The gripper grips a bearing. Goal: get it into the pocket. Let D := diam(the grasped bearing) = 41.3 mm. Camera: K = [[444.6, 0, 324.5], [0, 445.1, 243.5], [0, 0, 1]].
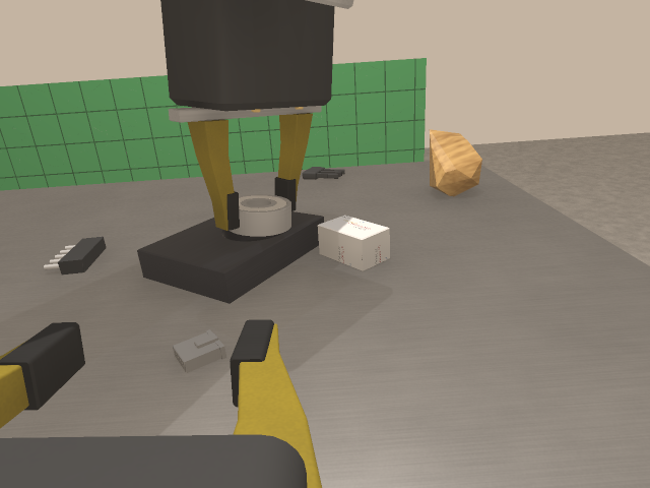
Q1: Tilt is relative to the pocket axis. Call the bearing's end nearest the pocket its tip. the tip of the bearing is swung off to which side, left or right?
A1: left

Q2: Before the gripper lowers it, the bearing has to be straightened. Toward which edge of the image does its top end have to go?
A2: Left

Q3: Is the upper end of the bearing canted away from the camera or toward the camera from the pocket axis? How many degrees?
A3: 0 degrees

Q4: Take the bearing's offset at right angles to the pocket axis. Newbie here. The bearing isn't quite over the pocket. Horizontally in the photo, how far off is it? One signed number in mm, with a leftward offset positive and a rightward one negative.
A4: -2.4 mm

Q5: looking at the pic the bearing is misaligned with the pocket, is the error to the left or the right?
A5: to the right
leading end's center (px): (259, 225)
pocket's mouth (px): (255, 228)
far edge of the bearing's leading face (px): (257, 215)
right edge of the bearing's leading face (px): (291, 224)
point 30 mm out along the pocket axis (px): (250, 182)
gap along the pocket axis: 2.1 mm
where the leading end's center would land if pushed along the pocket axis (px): (259, 228)
